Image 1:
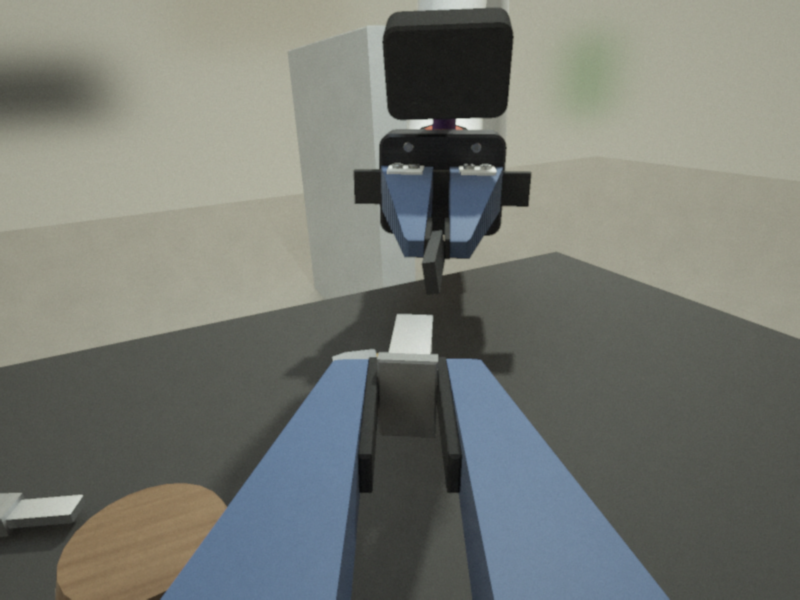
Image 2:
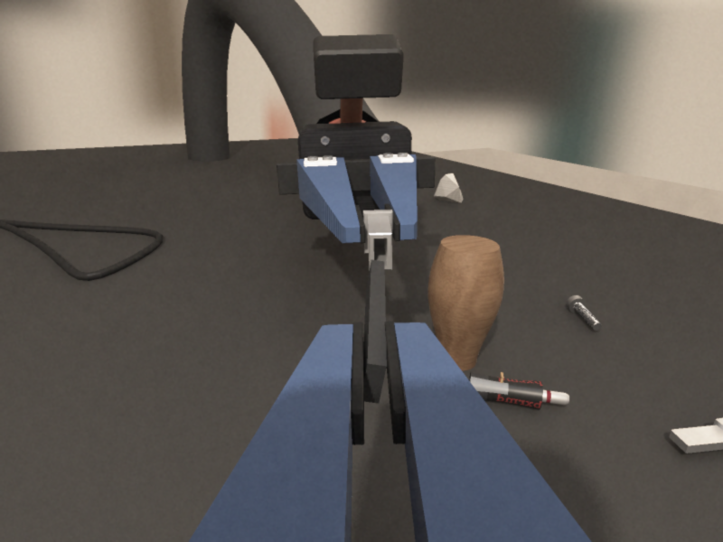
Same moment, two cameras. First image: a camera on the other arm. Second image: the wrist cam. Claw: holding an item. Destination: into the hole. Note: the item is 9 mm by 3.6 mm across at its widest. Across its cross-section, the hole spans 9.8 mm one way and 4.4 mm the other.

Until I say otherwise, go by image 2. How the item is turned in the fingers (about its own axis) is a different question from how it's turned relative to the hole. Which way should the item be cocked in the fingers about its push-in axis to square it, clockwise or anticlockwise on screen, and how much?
anticlockwise, 10°

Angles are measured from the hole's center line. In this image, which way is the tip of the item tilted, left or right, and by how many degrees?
Right, 2 degrees

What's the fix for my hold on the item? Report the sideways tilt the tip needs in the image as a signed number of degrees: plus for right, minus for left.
-2°

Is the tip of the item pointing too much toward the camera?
Yes

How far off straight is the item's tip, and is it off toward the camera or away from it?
4°, toward the camera

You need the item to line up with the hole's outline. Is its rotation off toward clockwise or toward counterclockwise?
It's off toward clockwise.

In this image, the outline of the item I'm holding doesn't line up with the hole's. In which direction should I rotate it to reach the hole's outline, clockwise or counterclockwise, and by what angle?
Counterclockwise, 10°.

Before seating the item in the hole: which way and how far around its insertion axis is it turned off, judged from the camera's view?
clockwise 10°

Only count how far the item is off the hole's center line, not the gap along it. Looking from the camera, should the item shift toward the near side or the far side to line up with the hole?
Far side

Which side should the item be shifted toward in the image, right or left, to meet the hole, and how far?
Right, 2 mm

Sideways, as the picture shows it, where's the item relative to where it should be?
Too far left

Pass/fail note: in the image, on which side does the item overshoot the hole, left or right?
Left
